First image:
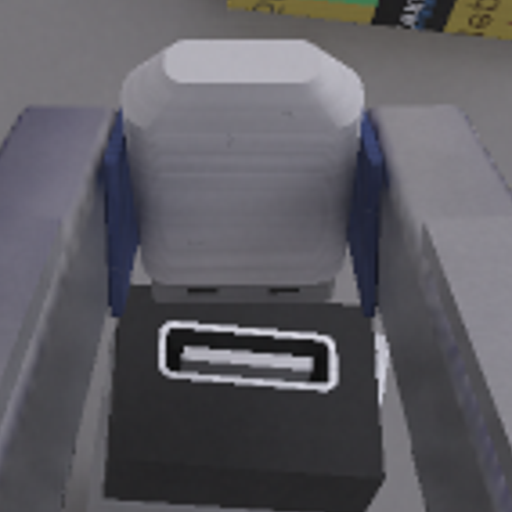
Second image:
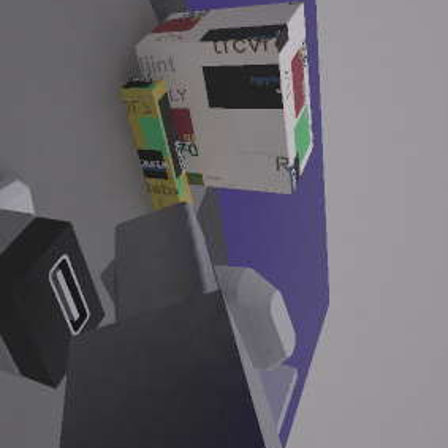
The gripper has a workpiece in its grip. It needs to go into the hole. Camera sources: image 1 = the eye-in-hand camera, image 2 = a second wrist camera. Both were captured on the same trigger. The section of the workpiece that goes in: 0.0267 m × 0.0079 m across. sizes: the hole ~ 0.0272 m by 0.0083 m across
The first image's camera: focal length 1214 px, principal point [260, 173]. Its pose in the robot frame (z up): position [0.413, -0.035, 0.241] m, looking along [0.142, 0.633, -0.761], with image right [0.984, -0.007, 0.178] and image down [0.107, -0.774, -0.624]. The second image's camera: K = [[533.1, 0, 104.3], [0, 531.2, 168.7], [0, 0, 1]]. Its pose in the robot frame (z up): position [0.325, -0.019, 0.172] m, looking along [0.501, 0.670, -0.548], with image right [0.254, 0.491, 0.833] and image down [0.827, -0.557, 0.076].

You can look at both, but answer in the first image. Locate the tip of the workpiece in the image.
[243, 280]
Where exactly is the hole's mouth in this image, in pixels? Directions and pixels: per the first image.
[248, 355]
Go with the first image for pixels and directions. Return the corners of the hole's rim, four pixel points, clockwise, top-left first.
[166, 326], [328, 341], [331, 385], [164, 371]
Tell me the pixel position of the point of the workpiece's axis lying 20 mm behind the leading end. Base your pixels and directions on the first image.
[242, 201]
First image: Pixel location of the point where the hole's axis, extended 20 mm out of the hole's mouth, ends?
[271, 288]
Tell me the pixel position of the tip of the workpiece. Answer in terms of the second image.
[123, 300]
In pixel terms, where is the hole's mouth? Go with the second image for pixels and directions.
[70, 296]
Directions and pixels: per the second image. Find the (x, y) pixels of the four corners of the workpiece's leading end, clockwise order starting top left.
[112, 257], [146, 322], [134, 342], [98, 276]
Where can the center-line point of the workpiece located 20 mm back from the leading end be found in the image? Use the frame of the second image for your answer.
[181, 309]
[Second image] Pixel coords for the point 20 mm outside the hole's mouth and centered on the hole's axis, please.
[123, 310]
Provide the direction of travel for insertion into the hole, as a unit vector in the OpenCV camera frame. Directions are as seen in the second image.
[-0.83, -0.08, 0.55]
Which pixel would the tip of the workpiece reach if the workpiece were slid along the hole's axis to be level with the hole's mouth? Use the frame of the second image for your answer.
[65, 286]
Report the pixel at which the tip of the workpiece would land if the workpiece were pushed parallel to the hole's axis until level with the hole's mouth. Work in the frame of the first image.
[221, 354]
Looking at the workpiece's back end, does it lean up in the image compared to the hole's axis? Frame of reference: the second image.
yes
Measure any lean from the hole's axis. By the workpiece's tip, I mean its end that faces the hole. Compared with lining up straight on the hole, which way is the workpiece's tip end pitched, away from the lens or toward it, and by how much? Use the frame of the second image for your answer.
Away from the lens, 9°
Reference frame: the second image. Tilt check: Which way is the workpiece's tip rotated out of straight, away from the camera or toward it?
The tip is rotated 9° away from the camera.
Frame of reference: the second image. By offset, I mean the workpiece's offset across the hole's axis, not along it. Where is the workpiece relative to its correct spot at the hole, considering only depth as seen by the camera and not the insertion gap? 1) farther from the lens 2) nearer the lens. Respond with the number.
2
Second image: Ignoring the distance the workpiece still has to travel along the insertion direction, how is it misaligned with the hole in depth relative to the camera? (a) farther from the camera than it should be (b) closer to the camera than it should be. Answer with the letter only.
b
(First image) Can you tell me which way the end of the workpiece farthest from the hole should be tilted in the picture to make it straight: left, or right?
Right
